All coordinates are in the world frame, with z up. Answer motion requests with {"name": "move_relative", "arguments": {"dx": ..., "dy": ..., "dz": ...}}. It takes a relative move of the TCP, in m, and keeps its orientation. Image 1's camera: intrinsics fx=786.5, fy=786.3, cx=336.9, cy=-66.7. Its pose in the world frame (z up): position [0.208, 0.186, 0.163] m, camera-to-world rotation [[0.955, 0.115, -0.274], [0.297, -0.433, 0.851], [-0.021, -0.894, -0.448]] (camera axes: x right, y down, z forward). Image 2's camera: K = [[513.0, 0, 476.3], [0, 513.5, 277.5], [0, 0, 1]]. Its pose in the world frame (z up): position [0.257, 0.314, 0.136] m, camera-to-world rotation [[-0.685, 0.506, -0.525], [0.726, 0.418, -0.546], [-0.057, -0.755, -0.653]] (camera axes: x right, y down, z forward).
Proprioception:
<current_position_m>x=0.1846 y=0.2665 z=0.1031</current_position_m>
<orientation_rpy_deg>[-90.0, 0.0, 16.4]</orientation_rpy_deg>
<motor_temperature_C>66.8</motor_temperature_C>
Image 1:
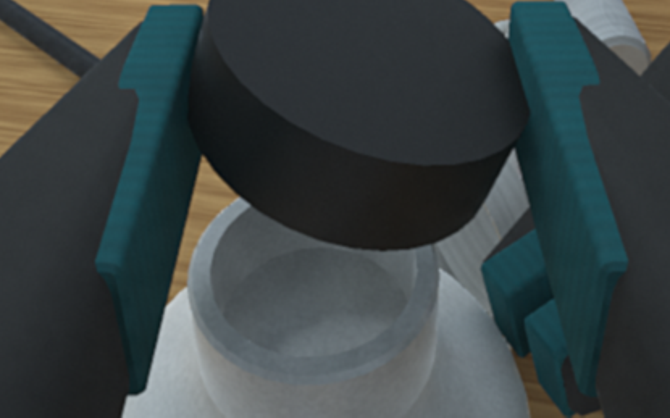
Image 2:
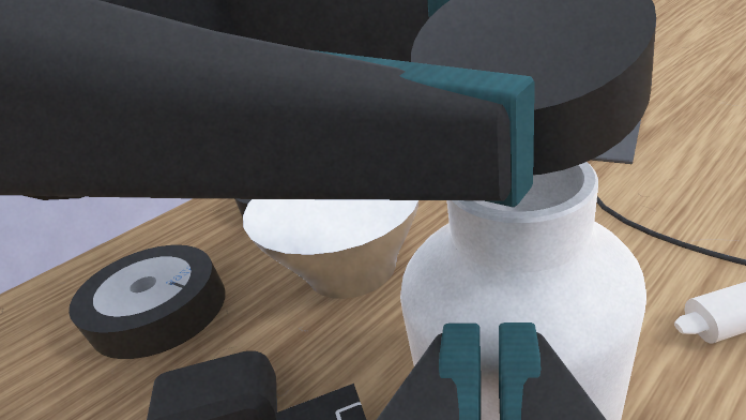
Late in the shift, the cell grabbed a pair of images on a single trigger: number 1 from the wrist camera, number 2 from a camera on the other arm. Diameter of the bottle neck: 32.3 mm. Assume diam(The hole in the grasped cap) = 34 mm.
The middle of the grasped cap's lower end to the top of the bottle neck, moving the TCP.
{"name": "move_relative", "arguments": {"dx": -0.0024, "dy": -0.0057, "dz": -0.0192}}

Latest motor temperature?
66.8 C

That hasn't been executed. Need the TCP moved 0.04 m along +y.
{"name": "move_relative", "arguments": {"dx": 0.0000, "dy": 0.0400, "dz": 0.0000}}
